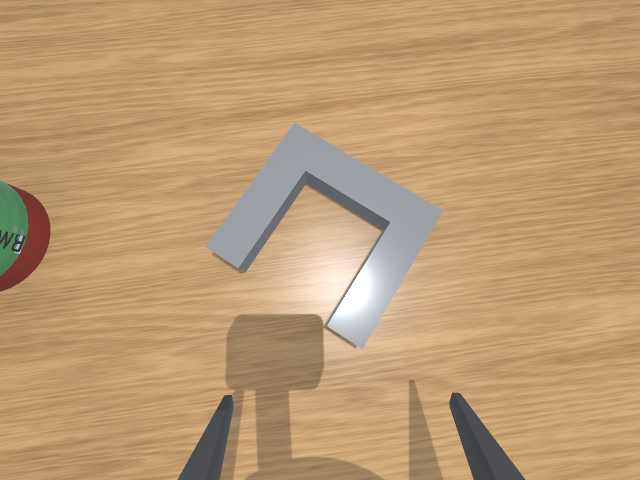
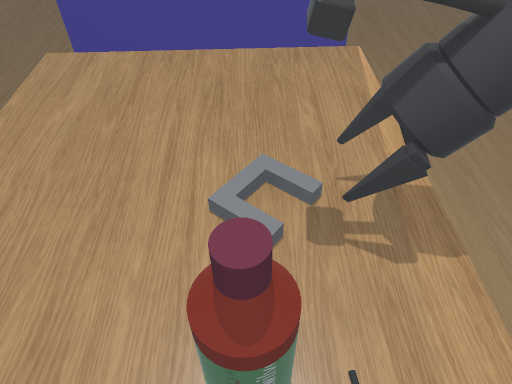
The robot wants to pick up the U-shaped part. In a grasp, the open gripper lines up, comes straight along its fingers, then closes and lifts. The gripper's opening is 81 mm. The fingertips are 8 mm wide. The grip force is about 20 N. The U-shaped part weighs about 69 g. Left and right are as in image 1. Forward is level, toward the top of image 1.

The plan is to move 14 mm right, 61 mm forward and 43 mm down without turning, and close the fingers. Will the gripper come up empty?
No.

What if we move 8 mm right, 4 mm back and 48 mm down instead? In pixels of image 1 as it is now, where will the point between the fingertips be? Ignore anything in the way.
(351, 383)

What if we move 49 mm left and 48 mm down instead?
(237, 374)
